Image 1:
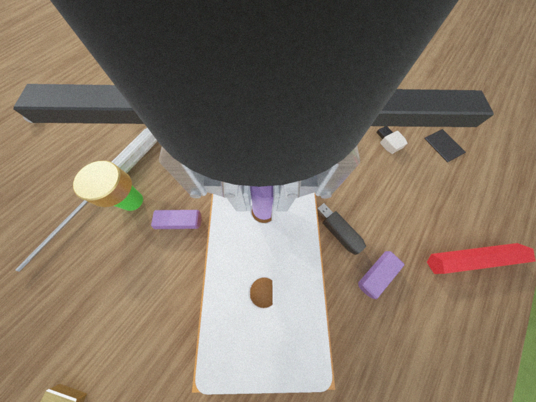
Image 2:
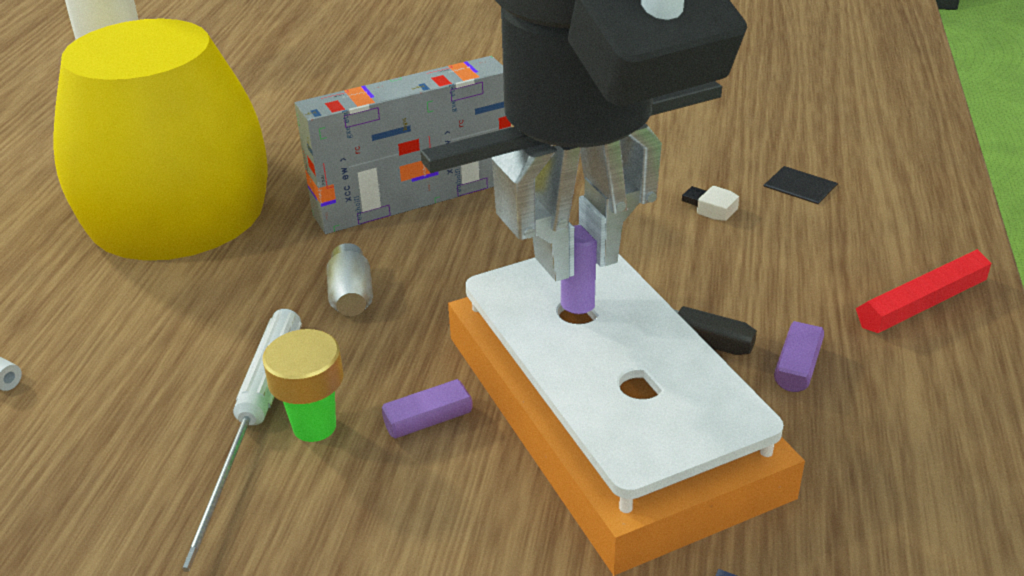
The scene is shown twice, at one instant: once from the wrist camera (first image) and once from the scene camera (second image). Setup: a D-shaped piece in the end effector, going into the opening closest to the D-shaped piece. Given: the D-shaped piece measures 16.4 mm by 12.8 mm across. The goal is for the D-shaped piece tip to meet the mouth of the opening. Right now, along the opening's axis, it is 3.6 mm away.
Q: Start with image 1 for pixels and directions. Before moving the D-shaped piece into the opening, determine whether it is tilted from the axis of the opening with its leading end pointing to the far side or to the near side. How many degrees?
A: 0 degrees

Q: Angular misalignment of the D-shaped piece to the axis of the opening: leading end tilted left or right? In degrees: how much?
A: 0 degrees
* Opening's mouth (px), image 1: (263, 210)
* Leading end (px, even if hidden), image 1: (264, 209)
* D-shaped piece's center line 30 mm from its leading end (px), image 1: (264, 192)
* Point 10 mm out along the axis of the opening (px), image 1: (263, 205)
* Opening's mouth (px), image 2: (578, 310)
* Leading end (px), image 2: (578, 304)
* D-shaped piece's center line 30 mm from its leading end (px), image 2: (579, 249)
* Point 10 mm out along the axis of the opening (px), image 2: (578, 292)
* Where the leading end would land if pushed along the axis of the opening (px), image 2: (578, 310)
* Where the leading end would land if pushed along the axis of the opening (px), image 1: (264, 210)
